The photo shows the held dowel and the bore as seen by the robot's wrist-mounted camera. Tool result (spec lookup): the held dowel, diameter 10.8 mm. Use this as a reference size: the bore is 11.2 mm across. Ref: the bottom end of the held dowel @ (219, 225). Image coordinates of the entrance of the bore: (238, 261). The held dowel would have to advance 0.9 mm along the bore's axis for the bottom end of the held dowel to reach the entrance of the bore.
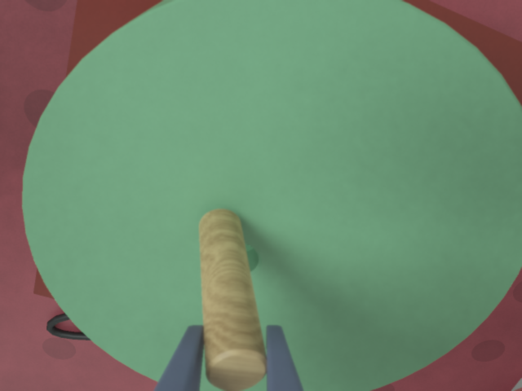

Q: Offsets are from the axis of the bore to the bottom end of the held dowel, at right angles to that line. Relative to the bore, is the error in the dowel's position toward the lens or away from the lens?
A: Toward the lens
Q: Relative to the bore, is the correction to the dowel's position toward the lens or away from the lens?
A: Away from the lens
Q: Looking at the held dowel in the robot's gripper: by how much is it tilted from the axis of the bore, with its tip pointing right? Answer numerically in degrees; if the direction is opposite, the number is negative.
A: -8.4
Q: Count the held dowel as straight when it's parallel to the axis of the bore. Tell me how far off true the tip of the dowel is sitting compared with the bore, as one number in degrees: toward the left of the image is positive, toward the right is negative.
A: 8.4°
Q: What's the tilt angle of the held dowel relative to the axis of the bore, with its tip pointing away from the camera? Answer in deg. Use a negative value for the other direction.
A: 1.2
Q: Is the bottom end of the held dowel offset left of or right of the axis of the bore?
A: Left
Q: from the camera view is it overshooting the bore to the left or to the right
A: to the left
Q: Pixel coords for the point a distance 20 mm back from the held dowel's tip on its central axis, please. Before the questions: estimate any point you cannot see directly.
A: (226, 276)
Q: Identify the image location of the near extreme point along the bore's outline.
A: (240, 245)
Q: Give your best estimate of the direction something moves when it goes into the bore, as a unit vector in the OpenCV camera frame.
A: [0.00, -0.52, 0.86]
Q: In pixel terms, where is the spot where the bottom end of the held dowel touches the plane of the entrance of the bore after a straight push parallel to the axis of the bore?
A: (220, 223)
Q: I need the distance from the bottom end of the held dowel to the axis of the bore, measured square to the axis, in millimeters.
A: 13.5
